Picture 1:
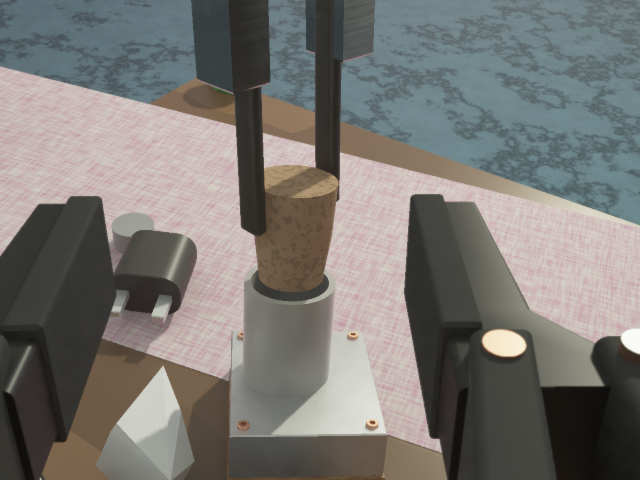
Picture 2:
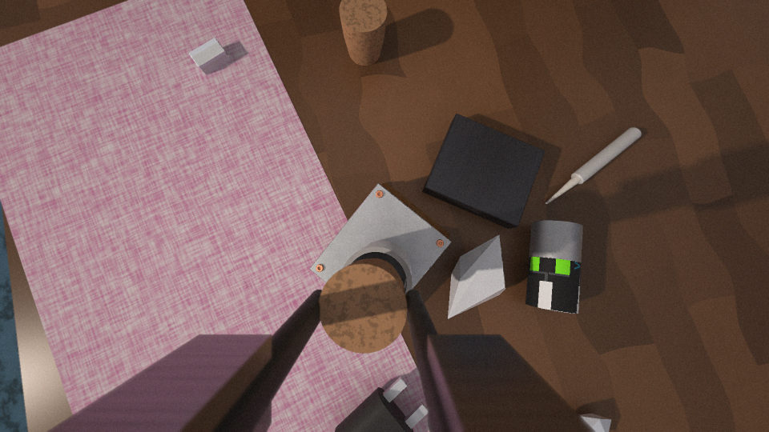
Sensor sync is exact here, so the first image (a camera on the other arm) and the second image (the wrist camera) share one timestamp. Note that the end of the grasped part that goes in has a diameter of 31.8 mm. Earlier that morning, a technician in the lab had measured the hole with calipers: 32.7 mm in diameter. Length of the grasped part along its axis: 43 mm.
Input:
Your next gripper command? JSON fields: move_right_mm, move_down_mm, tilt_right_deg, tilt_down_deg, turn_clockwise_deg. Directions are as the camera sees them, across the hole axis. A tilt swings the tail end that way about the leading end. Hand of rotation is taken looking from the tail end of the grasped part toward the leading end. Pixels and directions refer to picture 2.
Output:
{"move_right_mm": 0.4, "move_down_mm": 0.0, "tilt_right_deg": 0, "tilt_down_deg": 0, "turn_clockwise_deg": 0}
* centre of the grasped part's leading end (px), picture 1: [290, 276]
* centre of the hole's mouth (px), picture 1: [289, 281]
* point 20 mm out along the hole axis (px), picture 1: [291, 238]
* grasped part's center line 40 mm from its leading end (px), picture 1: [295, 186]
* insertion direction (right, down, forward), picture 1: [-0.06, 0.89, 0.44]
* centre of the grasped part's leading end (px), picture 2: [374, 283]
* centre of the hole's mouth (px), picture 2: [375, 283]
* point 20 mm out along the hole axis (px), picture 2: [371, 292]
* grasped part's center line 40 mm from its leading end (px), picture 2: [363, 306]
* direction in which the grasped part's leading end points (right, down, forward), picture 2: [0.07, 0.00, 1.00]
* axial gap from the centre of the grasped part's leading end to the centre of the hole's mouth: 2 mm
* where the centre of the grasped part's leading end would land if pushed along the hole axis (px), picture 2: [374, 283]
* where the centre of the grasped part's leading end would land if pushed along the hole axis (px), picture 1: [290, 280]
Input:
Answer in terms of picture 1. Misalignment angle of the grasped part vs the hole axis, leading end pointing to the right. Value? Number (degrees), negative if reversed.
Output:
0
